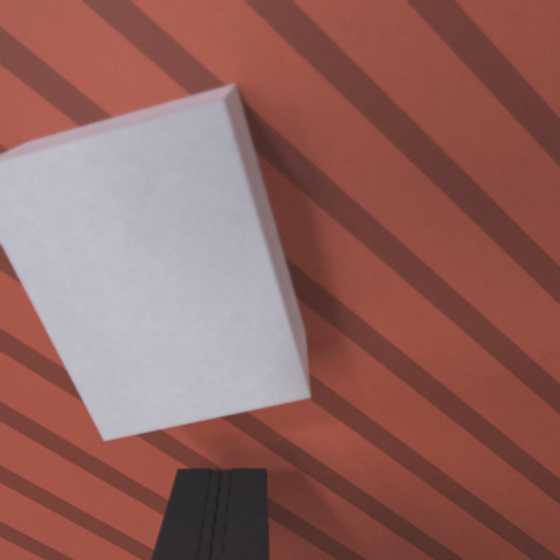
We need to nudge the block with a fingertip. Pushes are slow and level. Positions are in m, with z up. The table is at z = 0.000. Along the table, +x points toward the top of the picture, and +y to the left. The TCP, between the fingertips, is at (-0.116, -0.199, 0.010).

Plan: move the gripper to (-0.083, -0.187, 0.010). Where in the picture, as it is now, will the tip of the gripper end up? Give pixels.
(132, 343)

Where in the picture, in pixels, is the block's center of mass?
(167, 267)

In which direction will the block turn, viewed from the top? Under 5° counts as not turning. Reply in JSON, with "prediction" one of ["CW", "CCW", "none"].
{"prediction": "CW"}
